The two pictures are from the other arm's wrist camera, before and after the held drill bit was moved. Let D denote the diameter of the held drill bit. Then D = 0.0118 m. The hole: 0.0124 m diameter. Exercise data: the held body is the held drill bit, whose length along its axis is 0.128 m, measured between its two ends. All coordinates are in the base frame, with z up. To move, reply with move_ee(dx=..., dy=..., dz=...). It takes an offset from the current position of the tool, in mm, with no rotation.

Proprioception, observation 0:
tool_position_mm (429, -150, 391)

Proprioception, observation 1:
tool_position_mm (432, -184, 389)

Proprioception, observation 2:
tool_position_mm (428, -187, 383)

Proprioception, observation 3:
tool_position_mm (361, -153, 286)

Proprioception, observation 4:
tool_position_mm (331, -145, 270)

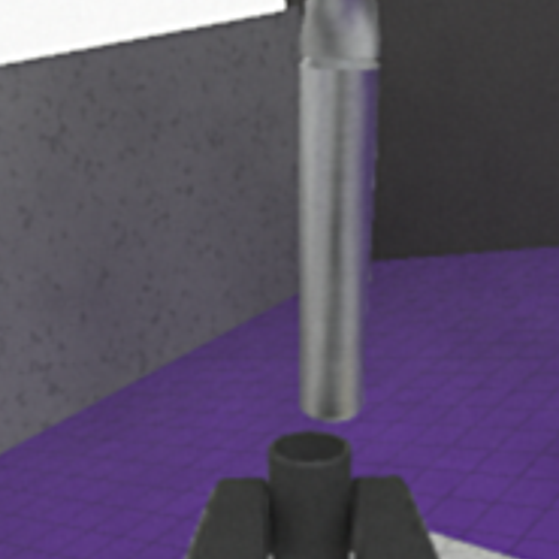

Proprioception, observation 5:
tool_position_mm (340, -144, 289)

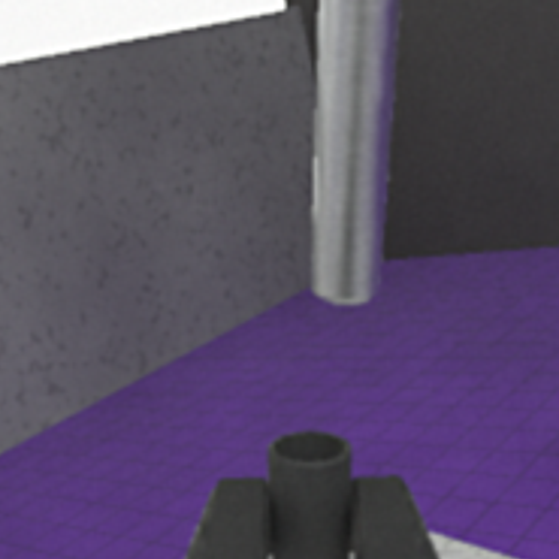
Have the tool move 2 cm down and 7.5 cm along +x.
move_ee(dx=75, dy=0, dz=-20)
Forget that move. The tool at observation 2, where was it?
(428, -187, 383)
